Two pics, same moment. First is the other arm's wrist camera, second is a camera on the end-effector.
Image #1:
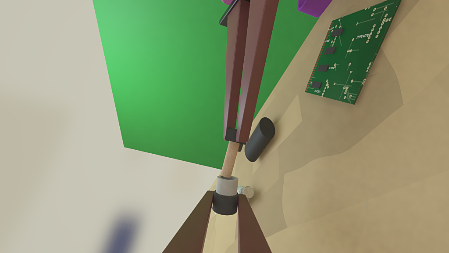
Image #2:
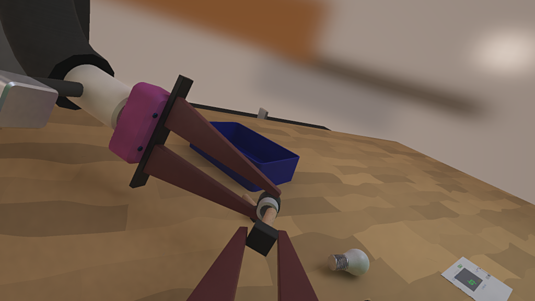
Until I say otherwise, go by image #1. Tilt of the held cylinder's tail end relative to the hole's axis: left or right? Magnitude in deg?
Right, 9°
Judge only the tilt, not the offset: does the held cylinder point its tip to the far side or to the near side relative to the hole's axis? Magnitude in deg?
Far side, 3°
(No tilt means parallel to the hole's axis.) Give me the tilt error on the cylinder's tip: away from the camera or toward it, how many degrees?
Away from the camera, 3°
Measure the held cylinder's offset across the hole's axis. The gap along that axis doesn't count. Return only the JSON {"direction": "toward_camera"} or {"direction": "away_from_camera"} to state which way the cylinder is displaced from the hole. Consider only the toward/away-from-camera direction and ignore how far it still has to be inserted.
{"direction": "away_from_camera"}
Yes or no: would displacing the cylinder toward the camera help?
Yes
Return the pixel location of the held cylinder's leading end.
(225, 175)
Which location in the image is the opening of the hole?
(227, 177)
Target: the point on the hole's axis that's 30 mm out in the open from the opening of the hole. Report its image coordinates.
(231, 139)
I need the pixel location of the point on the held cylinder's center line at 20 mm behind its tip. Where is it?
(232, 151)
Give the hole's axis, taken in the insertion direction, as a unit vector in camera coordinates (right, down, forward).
[-0.10, 1.00, 0.00]
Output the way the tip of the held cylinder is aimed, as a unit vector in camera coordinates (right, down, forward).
[-0.25, 0.97, 0.06]
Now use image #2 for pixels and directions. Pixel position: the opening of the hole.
(266, 212)
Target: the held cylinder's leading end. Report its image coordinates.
(271, 212)
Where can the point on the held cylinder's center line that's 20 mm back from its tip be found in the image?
(265, 226)
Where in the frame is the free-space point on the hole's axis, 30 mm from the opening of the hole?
(262, 229)
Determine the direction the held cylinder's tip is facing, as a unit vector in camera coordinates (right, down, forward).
[0.21, -0.26, 0.94]
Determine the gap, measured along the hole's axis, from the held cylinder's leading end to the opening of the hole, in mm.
0.8 mm
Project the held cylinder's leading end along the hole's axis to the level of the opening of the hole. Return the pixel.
(271, 212)
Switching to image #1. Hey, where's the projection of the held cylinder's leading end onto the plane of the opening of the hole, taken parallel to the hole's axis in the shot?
(225, 176)
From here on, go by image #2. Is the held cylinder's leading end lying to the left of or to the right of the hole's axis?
Right
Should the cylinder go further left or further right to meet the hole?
left
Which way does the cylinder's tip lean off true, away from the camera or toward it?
Toward
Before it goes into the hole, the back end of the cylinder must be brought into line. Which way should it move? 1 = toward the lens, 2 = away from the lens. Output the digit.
1
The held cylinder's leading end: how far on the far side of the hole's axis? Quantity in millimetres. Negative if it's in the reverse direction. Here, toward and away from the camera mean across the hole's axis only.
-0.9
